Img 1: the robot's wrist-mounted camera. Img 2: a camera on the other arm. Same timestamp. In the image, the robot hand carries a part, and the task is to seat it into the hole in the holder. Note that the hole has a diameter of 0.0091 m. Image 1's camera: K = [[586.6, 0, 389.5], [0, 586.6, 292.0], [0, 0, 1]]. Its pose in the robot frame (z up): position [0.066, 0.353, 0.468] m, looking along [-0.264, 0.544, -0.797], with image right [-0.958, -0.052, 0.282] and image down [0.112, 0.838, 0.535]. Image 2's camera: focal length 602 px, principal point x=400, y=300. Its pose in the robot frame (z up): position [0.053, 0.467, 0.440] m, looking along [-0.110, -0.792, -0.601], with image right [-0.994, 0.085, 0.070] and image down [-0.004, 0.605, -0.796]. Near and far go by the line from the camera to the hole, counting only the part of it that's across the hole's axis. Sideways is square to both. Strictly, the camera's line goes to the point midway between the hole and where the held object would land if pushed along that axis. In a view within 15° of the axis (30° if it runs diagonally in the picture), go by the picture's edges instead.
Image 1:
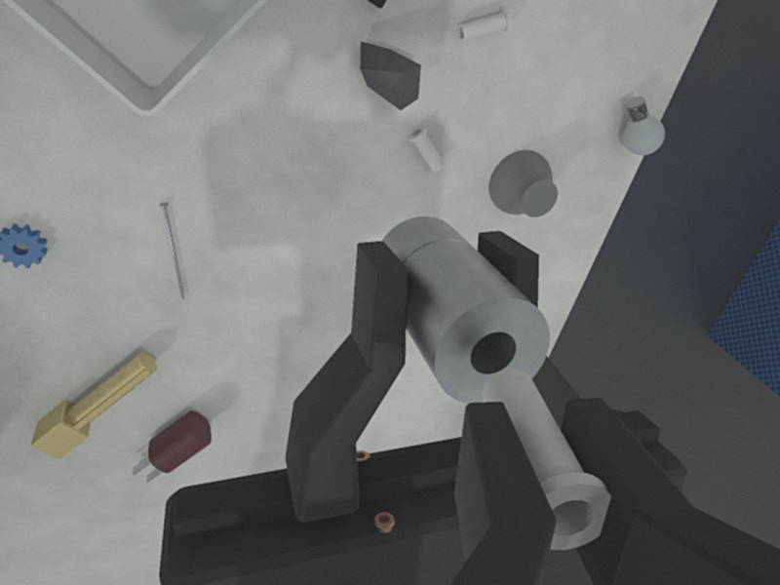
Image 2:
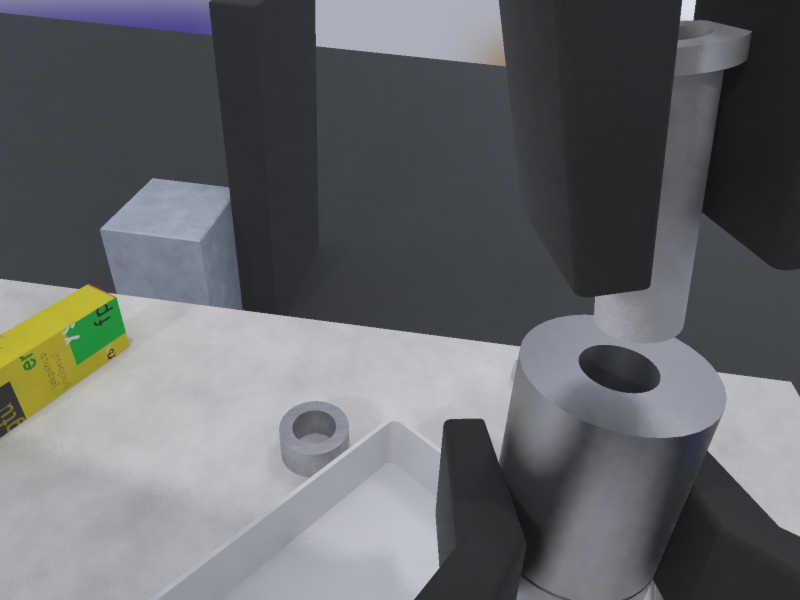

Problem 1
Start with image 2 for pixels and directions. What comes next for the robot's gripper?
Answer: Tilt the part's tail end 8.1 deg right and 4.8 deg farther from the camera, pivoting on its tip. Move the part 2.3 mm farther from the camera. Then slide it straight in.
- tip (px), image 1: x=507, y=389
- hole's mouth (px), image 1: x=493, y=353
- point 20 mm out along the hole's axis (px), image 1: x=548, y=422
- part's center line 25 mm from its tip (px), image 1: x=562, y=501
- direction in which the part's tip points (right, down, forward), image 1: [-0.11, -0.45, 0.89]
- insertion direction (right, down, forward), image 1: [-0.27, -0.44, 0.85]
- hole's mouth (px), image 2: x=619, y=367
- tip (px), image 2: x=637, y=318
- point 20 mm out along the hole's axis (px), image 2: x=666, y=205
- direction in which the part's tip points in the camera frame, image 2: [0.12, 0.85, 0.52]
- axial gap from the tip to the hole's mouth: 8.1 mm
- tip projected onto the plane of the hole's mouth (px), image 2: x=619, y=379
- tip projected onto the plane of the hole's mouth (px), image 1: x=488, y=364
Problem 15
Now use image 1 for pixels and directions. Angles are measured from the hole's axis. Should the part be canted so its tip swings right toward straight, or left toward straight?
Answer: Left
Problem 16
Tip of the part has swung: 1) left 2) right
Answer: 2
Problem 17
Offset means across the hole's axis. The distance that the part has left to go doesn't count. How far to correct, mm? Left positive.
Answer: -2.0 mm
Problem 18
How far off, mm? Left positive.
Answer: 2.0 mm
